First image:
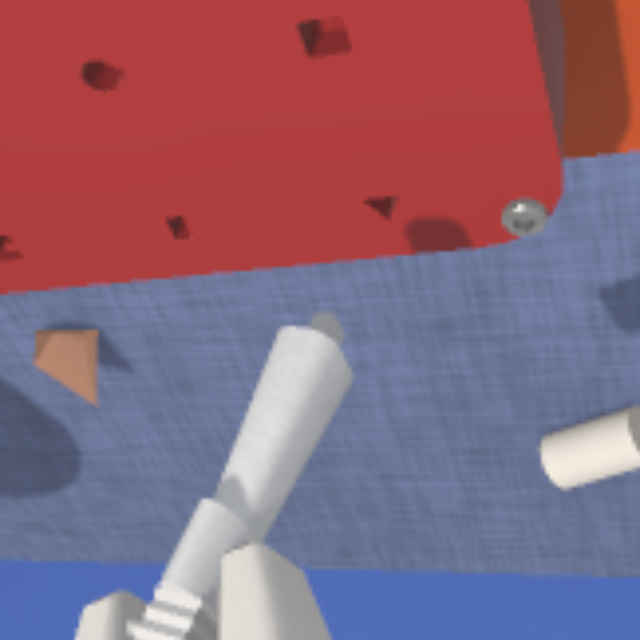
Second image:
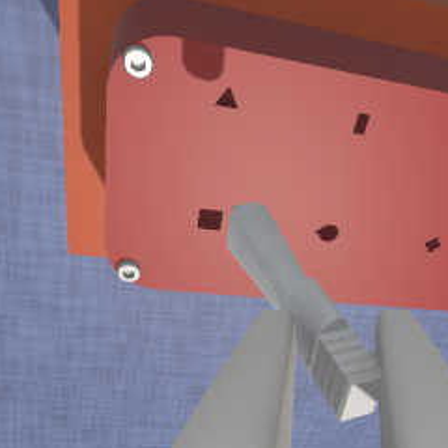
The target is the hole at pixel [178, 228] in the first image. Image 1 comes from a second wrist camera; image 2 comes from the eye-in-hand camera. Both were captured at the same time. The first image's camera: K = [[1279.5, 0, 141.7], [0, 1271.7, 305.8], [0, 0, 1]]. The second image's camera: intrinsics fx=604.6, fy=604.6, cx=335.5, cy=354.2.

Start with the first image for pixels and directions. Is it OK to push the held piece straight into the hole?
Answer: No. Swing the held piece's tail end 13 deg to the right and 8 deg toward the viewer, pivoting on its tip. Twist it 4 deg clockwise, as seen from its tail end. Shift the held piece 20.9 mm to the left and 20.6 mm away from the viewer. Then push it straight in.
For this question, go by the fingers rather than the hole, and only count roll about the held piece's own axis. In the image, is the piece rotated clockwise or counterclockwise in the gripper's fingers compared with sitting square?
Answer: clockwise
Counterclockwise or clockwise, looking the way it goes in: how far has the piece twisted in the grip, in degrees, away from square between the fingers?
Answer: clockwise, 12 degrees
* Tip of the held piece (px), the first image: (331, 322)
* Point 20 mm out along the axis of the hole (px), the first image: (148, 340)
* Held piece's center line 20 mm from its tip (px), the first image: (261, 471)
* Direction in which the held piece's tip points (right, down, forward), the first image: [0.43, -0.77, 0.46]
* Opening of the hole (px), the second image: (361, 124)
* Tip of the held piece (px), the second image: (238, 214)
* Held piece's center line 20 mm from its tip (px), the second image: (283, 281)
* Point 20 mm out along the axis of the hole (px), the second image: (386, 170)
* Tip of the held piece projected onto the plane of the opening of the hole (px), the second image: (225, 143)
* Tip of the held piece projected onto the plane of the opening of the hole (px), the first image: (358, 155)
